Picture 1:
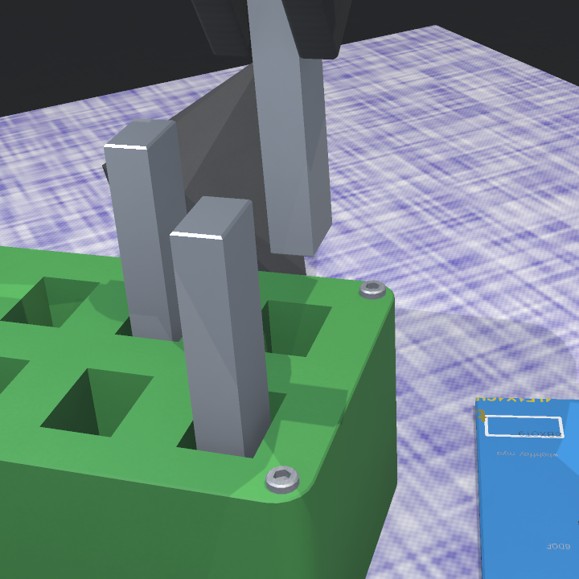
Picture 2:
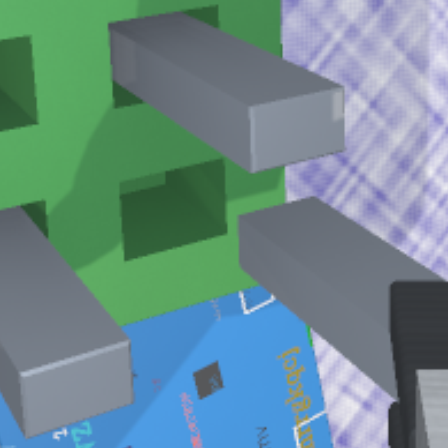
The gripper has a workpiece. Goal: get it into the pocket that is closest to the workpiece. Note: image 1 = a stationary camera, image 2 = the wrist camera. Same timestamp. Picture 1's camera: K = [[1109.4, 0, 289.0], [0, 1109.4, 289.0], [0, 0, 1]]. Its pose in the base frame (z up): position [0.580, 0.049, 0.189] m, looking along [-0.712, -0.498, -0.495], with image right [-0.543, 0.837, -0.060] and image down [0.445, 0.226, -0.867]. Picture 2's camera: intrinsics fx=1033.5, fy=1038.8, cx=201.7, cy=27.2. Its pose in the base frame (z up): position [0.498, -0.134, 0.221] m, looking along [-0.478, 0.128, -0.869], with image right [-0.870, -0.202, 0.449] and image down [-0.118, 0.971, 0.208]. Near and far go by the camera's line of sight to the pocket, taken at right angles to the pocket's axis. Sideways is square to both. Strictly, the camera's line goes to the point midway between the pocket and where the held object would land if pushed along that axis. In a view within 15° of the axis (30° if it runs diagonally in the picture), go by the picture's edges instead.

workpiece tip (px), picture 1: [302, 240]
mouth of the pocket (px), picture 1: [286, 327]
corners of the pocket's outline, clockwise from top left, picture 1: [267, 300], [332, 306], [306, 357], [237, 348]
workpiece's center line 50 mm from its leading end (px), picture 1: [285, 26]
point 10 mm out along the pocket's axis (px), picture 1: [283, 289]
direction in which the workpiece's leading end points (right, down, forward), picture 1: [0.07, 0.86, 0.50]
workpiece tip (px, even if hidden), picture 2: [276, 230]
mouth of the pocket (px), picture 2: [174, 208]
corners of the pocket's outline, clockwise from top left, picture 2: [118, 182], [224, 157], [227, 234], [124, 261]
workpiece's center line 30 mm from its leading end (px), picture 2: [373, 301]
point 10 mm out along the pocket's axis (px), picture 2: [198, 229]
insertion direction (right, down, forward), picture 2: [-0.45, -0.21, 0.87]
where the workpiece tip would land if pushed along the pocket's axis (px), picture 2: [233, 198]
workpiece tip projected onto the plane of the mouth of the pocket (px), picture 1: [306, 300]
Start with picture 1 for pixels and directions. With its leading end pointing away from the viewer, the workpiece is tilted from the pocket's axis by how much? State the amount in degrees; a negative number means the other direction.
0
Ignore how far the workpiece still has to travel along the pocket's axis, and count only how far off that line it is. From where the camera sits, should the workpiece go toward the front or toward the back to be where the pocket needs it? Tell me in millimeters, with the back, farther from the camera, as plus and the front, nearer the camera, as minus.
-11.6 mm
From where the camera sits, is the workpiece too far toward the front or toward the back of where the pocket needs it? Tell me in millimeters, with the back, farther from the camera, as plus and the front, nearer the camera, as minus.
+11.6 mm
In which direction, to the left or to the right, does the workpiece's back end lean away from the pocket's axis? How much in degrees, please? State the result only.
left, 1 degree
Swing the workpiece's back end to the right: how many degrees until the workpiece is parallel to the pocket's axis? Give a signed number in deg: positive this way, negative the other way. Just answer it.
1
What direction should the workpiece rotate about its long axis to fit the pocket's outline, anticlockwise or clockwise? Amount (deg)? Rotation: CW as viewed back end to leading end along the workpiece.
0 degrees
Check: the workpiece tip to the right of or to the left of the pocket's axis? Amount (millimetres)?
right, 5.0 mm
